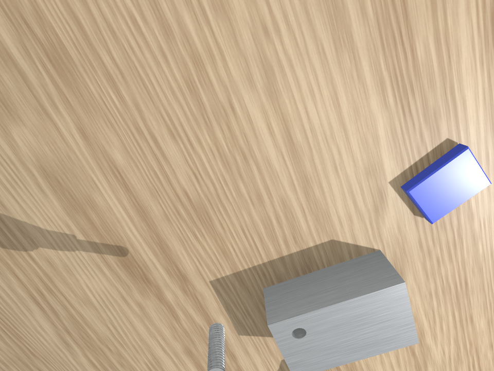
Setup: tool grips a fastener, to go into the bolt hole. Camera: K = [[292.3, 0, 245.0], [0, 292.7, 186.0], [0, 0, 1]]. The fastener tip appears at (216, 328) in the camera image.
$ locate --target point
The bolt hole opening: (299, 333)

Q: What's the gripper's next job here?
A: Tilt the fastener's rear end 3° left, pivoting on its tip. Shift the fastener 34 mm right and 23 mm away from the camera. Then slide it straight in.
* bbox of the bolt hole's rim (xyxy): [291, 328, 306, 338]
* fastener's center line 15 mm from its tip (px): (216, 365)
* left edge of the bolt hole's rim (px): (291, 334)
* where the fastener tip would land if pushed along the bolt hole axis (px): (218, 301)
